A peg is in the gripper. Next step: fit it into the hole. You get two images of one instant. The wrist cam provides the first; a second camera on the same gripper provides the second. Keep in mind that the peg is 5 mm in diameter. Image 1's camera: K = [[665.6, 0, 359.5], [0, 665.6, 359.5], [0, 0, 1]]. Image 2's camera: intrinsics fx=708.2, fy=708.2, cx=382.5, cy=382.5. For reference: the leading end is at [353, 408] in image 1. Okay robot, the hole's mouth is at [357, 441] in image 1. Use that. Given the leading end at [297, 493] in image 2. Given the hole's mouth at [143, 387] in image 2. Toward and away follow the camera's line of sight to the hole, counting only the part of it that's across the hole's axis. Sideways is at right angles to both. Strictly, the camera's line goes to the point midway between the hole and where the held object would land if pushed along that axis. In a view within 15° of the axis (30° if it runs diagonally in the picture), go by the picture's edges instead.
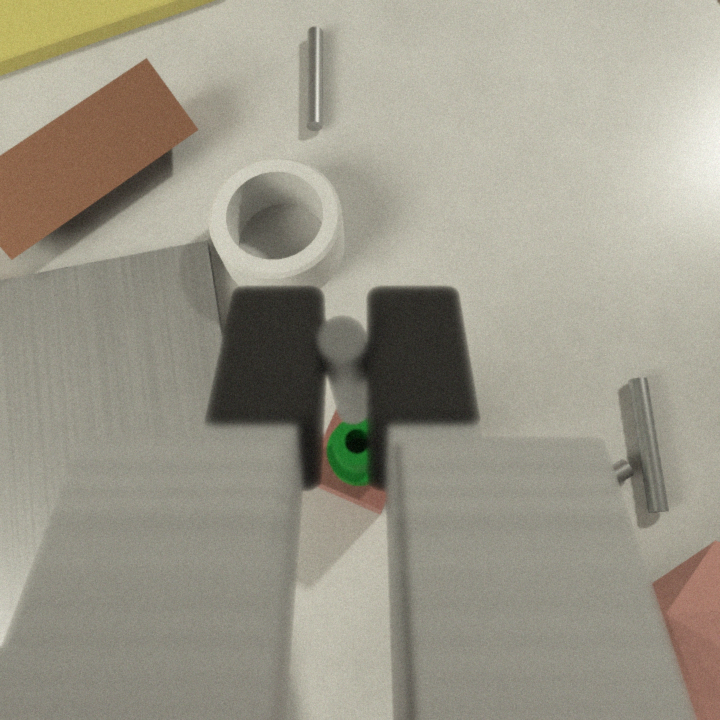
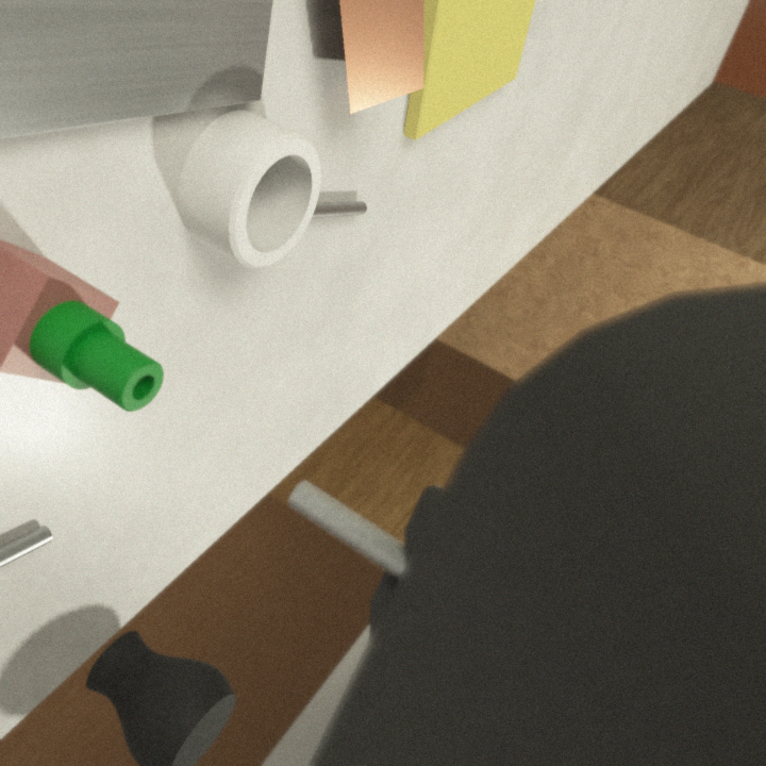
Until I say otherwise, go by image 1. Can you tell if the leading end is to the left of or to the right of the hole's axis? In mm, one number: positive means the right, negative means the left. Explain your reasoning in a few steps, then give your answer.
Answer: Leading end at [353, 408], hole at [357, 441]
Gap along the axis ≈ 36.2 mm
Pushed straight in, it lands at [358, 444]
Its miss has a component of 1.8 px to the right
Scale that way ≈ 4.83 px/mm
Offset = 1.8 / 4.83 = 0.4 mm
Final answer: 0.4
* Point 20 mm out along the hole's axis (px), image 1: [354, 423]
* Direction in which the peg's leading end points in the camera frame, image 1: [0.02, 0.27, 0.96]
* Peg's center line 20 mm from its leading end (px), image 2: [398, 559]
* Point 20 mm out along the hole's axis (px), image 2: [226, 441]
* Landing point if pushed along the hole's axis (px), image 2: [140, 390]
